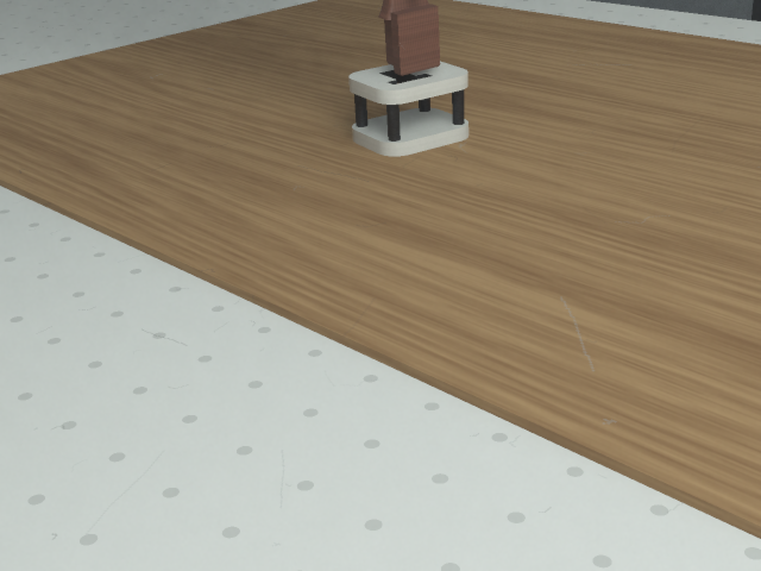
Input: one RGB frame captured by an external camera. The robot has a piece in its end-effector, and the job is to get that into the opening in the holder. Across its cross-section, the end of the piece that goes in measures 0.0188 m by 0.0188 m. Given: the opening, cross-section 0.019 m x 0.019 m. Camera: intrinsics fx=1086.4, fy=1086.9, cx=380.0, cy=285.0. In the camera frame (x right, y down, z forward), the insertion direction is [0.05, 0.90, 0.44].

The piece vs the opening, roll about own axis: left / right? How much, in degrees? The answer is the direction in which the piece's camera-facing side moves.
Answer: Left, 2°
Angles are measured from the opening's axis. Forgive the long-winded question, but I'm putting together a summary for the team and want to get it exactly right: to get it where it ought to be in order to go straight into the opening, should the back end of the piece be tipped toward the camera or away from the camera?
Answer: Away
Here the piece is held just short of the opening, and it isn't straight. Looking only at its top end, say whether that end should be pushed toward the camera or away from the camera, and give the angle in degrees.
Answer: Away from the camera, 2°
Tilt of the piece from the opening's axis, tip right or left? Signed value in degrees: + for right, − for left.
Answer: 1
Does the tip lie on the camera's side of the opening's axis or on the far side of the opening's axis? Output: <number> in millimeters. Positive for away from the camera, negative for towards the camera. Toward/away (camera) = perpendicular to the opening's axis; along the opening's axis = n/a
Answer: 2.2
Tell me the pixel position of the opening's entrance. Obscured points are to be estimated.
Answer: [400, 75]
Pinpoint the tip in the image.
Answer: [408, 66]
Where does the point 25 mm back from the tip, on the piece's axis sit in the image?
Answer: [404, 4]
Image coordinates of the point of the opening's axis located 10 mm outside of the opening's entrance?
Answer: [399, 51]
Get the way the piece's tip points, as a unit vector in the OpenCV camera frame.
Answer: [0.06, 0.88, 0.47]
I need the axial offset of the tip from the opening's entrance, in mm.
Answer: 3.1 mm
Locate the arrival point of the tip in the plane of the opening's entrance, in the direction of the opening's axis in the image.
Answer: [408, 73]
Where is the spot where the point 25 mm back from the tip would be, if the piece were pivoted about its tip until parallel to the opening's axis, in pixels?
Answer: [405, 3]
